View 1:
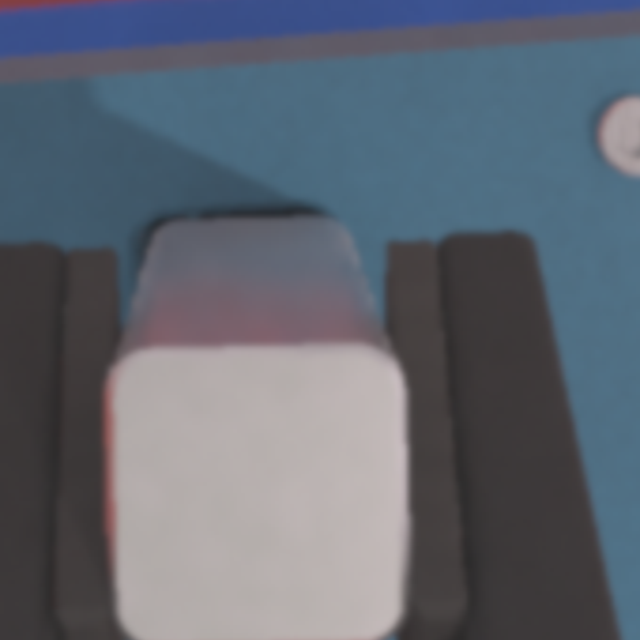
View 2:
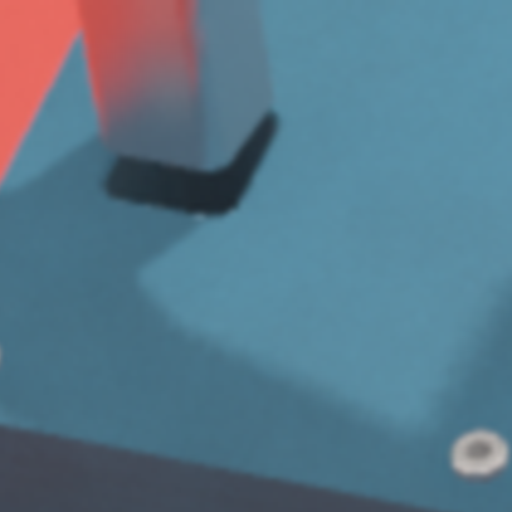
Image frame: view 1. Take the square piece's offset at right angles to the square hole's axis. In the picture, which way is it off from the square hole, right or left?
right
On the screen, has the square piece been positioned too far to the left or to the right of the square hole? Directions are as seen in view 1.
It has been positioned too far to the right.
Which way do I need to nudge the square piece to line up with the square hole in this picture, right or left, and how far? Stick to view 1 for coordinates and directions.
Left, 1.0 mm
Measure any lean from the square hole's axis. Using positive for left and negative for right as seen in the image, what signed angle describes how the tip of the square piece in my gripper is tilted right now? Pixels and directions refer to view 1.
9°
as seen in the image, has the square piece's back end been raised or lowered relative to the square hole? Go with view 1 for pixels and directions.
it's been raised.
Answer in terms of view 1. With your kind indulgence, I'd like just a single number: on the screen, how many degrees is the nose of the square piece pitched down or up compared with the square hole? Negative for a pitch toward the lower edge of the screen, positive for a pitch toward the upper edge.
-3°
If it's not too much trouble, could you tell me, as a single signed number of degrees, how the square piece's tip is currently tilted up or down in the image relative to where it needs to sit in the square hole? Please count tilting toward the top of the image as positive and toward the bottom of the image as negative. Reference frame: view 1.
-3°
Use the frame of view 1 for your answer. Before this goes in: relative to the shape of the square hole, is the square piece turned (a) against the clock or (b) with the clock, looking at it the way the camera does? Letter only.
b
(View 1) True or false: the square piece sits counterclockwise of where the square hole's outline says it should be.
False.
